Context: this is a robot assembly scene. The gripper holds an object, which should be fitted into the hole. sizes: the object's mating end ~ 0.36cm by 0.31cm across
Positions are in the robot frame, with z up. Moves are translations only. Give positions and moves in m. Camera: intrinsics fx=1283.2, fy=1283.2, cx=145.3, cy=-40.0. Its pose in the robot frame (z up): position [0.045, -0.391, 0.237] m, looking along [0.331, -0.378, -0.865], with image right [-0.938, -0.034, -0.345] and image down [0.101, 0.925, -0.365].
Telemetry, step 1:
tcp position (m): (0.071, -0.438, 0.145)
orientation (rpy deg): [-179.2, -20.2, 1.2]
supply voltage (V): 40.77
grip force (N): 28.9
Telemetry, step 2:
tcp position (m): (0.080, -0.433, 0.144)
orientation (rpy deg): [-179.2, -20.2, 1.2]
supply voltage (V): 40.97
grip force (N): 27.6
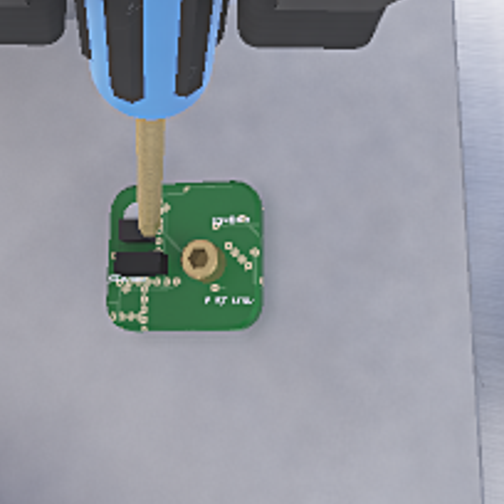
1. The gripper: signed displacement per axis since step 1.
(0.009, 0.005, -0.001)

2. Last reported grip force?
27.6 N

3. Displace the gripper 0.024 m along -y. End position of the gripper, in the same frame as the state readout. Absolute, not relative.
(0.080, -0.457, 0.144)
